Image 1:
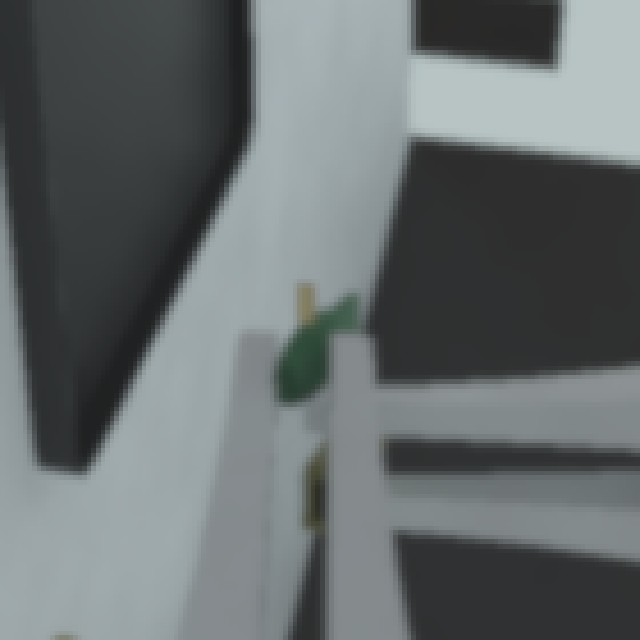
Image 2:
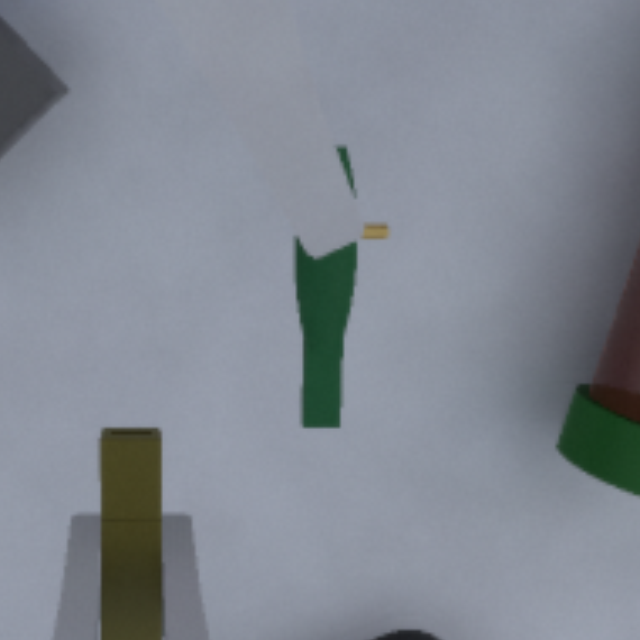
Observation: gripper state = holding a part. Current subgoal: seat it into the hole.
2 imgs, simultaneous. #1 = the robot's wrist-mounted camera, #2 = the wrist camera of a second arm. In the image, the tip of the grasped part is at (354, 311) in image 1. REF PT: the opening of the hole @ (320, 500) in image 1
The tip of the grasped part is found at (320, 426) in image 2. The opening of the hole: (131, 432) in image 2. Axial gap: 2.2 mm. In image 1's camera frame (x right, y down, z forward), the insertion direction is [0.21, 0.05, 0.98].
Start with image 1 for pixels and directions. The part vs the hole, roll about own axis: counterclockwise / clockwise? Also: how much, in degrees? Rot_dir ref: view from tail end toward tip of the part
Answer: Can't tell exactly from this view: probably between 16° clockwise and 13° counterclockwise. A closer look or another angle would help.

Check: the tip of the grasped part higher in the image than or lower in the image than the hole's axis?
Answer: Higher

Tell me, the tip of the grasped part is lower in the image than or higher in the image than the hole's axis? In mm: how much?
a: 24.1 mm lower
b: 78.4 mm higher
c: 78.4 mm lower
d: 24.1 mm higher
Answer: d

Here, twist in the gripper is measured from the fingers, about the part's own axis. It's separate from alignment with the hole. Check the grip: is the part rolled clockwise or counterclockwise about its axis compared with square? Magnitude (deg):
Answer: Hard to tell from this view: somewhere between 6° clockwise and 23° counterclockwise. A closer look or another angle would help.

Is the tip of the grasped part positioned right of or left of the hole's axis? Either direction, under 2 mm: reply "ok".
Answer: Right

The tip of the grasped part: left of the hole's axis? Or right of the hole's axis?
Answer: Right
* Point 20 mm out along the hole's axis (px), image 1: (281, 562)
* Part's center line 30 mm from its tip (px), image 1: (298, 370)
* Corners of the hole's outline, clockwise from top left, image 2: (111, 430), (150, 430), (151, 434), (110, 434)
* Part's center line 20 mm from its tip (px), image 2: (325, 272)
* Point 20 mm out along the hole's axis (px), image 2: (131, 284)
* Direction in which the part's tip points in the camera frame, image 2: [0.00, 0.99, 0.15]
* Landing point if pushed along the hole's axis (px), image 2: (320, 443)
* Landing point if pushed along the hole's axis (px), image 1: (357, 307)
